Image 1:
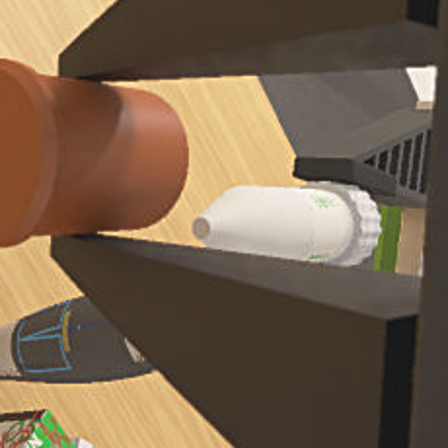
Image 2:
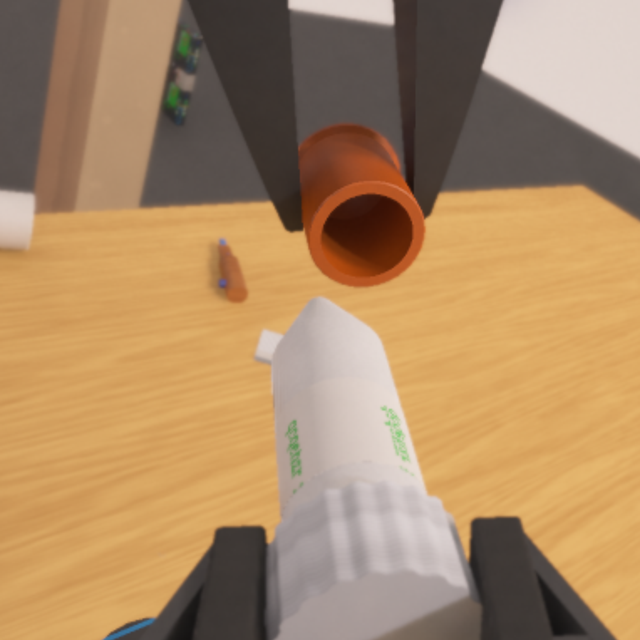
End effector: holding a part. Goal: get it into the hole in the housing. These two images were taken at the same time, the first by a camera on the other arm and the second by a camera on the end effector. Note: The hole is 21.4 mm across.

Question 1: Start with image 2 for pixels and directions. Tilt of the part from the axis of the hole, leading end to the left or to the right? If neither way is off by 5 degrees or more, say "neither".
neither
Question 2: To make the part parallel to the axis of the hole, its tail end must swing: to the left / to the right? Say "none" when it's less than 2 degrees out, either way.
none
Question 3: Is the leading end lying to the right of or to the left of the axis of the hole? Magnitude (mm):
14.2 mm left
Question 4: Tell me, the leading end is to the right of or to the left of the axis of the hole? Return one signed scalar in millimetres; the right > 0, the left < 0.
-14.2
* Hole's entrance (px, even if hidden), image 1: (131, 159)
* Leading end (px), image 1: (200, 228)
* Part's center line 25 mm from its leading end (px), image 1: (258, 226)
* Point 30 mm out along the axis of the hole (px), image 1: (217, 163)
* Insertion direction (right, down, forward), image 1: [-0.70, 0.01, -0.71]
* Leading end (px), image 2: (318, 307)
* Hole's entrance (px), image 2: (367, 236)
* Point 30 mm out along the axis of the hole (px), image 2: (395, 307)
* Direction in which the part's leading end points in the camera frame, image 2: [-0.15, -0.44, 0.89]
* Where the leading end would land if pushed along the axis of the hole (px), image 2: (304, 245)
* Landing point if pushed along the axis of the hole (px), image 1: (125, 233)
